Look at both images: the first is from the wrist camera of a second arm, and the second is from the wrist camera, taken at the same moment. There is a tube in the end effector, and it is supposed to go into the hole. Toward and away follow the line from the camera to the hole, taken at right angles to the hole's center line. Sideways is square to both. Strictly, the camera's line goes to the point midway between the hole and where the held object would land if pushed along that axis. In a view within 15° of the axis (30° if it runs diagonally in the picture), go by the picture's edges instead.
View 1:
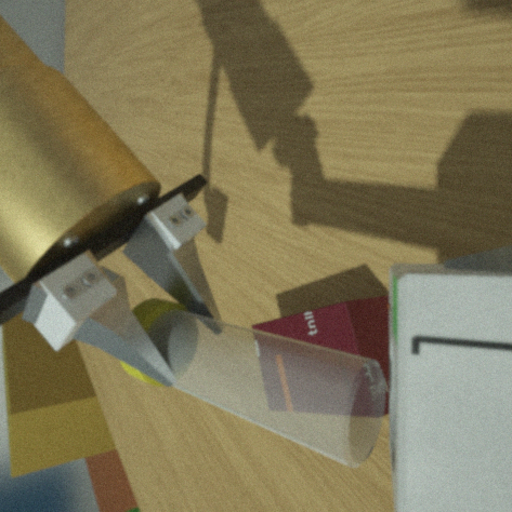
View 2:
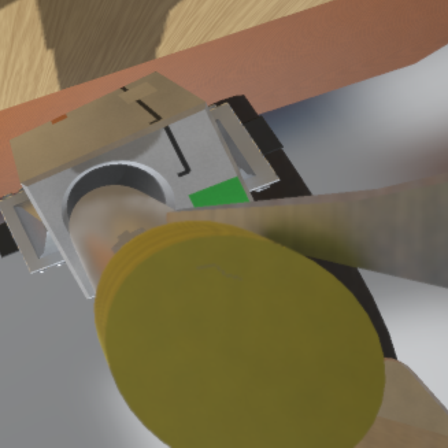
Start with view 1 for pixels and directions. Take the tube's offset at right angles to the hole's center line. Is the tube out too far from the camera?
No

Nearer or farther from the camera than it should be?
nearer

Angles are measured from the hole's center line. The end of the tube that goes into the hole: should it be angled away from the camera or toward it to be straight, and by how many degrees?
Away from the camera, 17.4°

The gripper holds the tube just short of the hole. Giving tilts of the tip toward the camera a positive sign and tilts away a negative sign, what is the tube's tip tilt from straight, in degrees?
+17.4°

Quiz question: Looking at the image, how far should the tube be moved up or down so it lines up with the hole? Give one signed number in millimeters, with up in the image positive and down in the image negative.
+3.9 mm

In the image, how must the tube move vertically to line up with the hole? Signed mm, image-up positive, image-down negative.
+3.9 mm
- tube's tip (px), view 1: (368, 413)
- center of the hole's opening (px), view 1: (392, 401)
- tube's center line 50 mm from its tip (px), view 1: (223, 363)
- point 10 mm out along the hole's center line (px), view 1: (351, 395)
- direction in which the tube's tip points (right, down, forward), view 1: [0.72, 0.06, -0.69]
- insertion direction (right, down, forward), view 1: [0.91, 0.00, -0.41]
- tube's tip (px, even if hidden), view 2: (116, 229)
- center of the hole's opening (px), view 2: (117, 209)
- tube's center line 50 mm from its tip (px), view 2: (159, 274)
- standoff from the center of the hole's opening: 5.7 mm
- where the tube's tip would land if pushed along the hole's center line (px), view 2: (111, 220)
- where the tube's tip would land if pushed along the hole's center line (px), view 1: (392, 417)
